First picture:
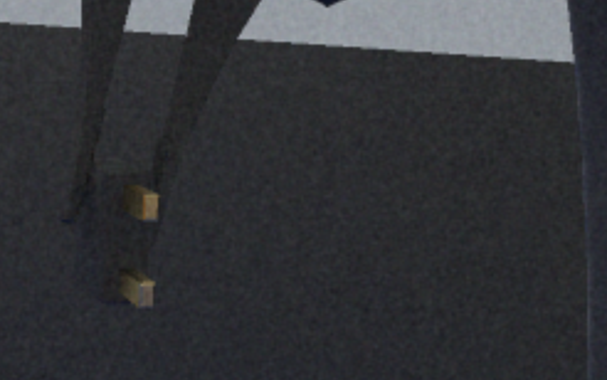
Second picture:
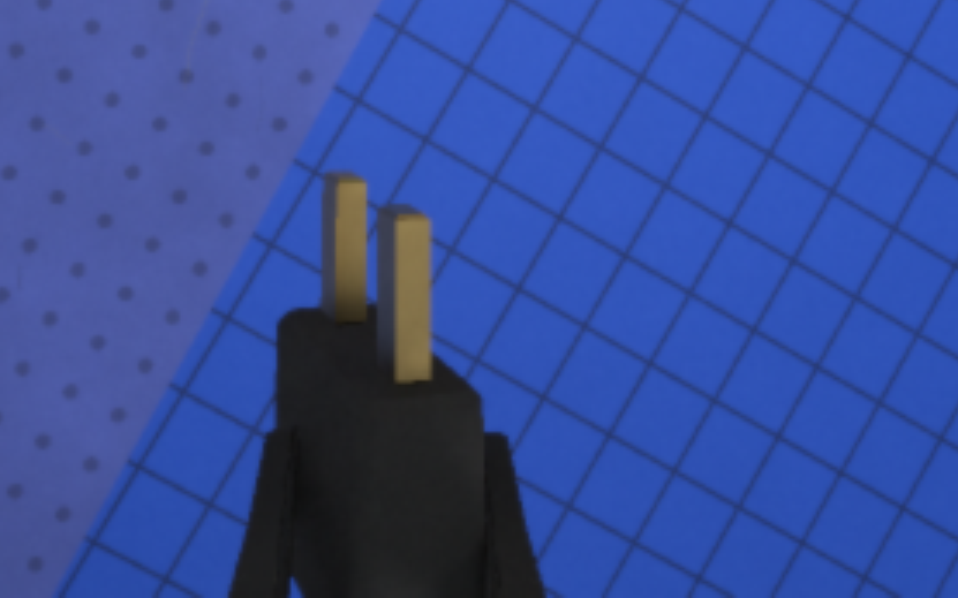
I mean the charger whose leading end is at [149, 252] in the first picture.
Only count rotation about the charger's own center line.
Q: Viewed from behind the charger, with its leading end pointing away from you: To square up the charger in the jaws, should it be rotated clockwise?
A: no
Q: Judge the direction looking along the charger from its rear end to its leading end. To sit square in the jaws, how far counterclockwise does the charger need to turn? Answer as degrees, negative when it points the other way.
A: 19
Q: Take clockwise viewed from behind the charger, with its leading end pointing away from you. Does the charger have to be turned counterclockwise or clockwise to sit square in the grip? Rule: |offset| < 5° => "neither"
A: counterclockwise
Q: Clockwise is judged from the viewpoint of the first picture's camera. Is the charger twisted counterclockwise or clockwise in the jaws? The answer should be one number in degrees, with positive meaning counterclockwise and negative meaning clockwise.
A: 19
